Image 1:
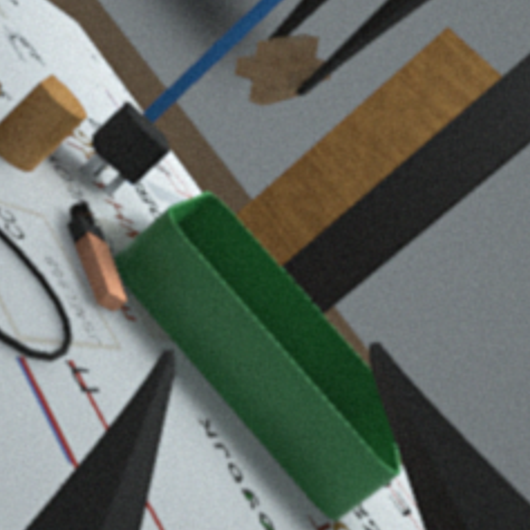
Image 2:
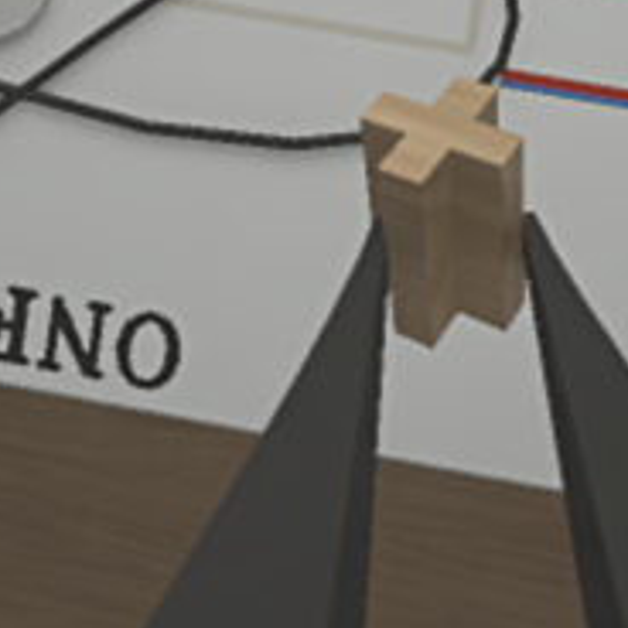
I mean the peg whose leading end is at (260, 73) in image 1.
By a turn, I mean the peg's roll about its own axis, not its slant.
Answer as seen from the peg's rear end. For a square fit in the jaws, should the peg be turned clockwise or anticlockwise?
Anticlockwise
